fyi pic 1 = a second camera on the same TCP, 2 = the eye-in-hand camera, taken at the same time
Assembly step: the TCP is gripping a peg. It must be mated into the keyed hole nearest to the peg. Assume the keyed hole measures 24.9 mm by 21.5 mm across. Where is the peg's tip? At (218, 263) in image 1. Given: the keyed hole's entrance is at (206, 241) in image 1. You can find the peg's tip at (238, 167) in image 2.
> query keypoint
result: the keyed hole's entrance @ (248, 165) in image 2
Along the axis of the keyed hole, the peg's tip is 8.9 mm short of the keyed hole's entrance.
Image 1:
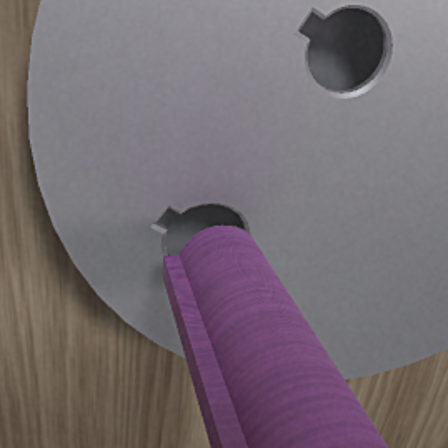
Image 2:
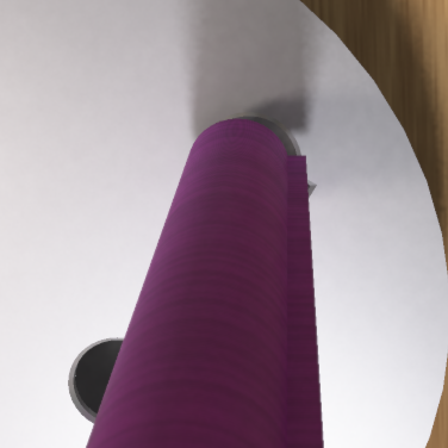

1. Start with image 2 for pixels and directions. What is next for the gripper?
Swing the peg's tail end 9 degrees toward the top of the picture, pivoting on its tip. Turn it 31 degrees clockwise, as seen from its tail end. Shift the peg 2.0 mm right and 1.1 mm toward the bottom of the picture. Then push it straight in.
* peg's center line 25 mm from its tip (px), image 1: (242, 313)
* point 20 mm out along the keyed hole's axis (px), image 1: (218, 287)
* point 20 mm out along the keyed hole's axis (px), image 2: (247, 183)
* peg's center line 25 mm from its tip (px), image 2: (230, 213)
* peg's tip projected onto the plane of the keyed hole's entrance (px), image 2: (239, 160)
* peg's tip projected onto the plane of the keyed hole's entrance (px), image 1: (213, 244)
